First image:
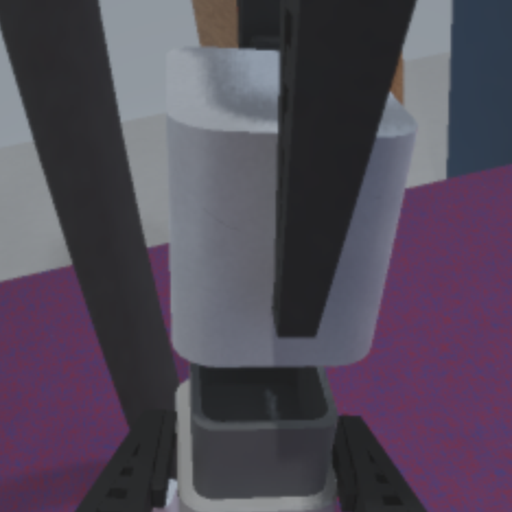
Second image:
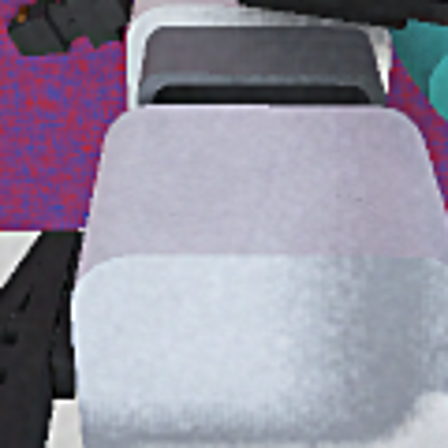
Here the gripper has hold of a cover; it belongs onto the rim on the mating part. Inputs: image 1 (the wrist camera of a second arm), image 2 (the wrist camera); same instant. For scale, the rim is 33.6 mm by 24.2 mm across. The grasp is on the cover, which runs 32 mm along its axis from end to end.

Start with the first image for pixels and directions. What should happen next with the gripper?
It's lined up and straight, so guide it straight on.
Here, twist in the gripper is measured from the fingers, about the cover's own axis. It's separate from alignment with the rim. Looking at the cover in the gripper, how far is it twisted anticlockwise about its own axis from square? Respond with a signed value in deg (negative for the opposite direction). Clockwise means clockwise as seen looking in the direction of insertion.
0.0
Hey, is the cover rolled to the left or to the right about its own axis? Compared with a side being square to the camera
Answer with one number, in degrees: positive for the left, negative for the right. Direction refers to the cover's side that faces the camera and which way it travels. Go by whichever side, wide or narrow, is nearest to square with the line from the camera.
-8.7
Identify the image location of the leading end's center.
(262, 296)
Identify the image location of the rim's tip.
(258, 366)
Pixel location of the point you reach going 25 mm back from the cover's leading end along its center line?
(275, 141)
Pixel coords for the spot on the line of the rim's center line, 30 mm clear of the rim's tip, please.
(271, 205)
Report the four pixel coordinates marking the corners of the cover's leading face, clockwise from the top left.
(170, 240), (329, 243), (379, 366), (172, 369)
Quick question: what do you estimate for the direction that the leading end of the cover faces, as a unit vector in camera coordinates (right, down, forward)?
[-0.07, 0.76, 0.65]
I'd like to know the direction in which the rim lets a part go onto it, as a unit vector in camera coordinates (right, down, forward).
[-0.07, 0.76, 0.65]
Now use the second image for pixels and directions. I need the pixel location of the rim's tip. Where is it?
(260, 154)
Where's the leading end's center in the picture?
(263, 210)
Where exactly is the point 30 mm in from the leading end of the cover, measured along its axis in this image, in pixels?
(270, 363)
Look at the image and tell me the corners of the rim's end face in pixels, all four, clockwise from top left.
(135, 72), (388, 75), (375, 228), (141, 227)
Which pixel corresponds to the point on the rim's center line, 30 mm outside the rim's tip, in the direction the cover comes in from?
(266, 280)
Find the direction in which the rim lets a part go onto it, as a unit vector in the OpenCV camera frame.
[-0.02, -0.51, 0.86]
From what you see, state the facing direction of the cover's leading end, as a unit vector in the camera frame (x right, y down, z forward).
[-0.02, -0.51, 0.86]
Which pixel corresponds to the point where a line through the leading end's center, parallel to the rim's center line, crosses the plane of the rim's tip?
(260, 155)
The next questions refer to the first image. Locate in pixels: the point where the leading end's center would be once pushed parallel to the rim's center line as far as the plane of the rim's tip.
(257, 366)
